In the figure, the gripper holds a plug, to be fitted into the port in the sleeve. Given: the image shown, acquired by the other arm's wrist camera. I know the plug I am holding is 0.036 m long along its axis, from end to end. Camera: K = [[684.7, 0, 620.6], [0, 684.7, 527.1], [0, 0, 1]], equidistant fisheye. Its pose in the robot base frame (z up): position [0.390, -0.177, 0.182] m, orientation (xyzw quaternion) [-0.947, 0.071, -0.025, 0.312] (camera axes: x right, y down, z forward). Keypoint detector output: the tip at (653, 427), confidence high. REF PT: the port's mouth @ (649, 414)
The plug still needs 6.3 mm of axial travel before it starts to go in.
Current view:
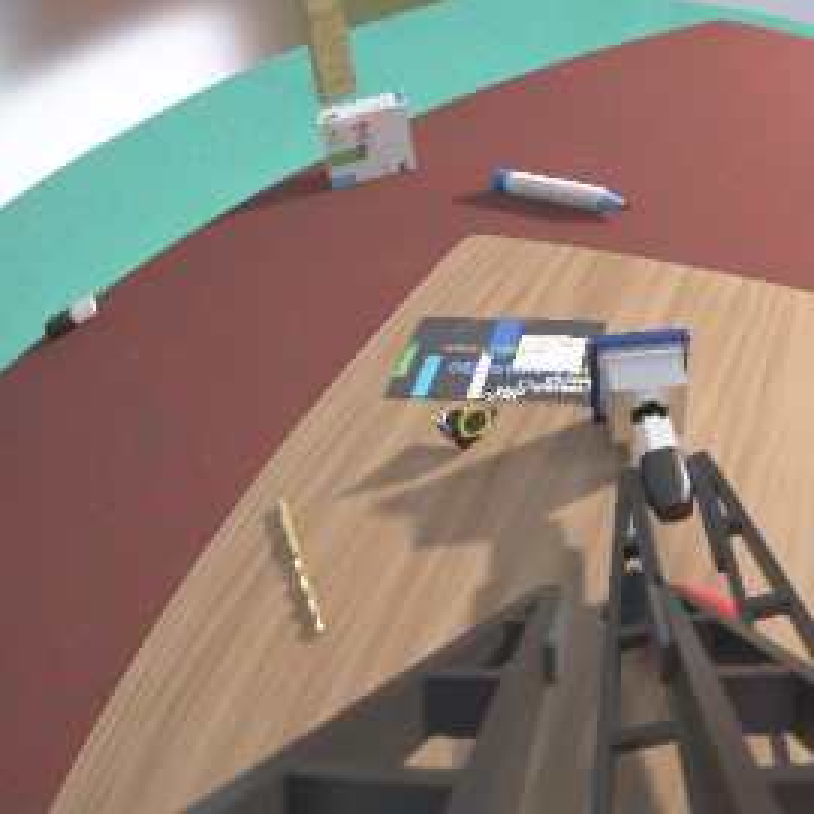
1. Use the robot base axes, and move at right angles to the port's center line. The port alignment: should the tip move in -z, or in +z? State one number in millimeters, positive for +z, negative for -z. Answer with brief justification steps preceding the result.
Move right ≈ -0.2 mm, along [0.98, 0.00, 0.21]
Move away from the camera ≈ 0.0 mm, along [0.21, 0.00, -0.98]
z: -0.2 × 0.21 + 0.0 × -0.98 = 0.0 mm
So: 0.0
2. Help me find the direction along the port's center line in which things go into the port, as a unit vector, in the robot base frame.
[0.00, 1.00, 0.00]
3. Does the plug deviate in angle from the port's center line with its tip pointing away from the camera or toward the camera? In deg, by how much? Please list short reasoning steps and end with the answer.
Tip at (653, 427)
30 mm back along its center line: (671, 497)
If it were straight, that would be at (671, 497)
The difference has a component of 0.0 px toward the camera
At about 2.02 px/mm, that's 0.0 / 2.02 = 0.0 mm
Its back end leans asin(0.0 / 30) = 0° that way
So: 0°
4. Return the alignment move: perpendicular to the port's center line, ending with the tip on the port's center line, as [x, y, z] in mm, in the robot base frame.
[-0.2, 0.0, -0.1]
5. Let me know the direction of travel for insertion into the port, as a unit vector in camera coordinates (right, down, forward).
[-0.15, -0.80, 0.59]
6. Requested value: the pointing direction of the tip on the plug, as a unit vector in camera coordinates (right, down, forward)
[-0.15, -0.80, 0.59]
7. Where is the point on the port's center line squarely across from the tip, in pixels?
(652, 427)
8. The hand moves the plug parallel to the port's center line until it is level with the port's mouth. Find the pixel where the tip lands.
(650, 413)
